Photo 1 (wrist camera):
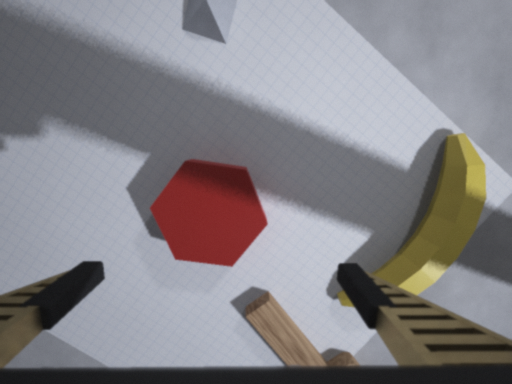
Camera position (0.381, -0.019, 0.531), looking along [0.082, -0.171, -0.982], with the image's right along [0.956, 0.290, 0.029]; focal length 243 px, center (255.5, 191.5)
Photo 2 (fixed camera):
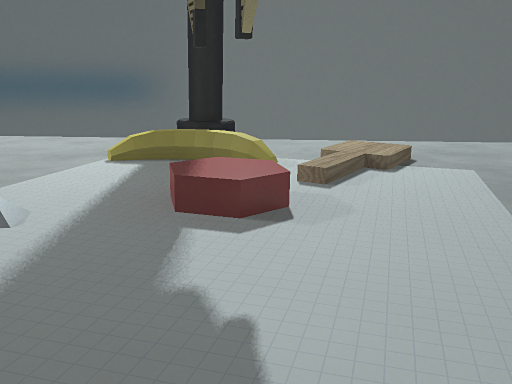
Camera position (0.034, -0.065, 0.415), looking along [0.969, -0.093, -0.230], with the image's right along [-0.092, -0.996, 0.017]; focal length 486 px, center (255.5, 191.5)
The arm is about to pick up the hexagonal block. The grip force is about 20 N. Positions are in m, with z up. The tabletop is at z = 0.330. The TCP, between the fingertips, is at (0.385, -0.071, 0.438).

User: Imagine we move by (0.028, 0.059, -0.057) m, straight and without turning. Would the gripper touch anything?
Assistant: No.
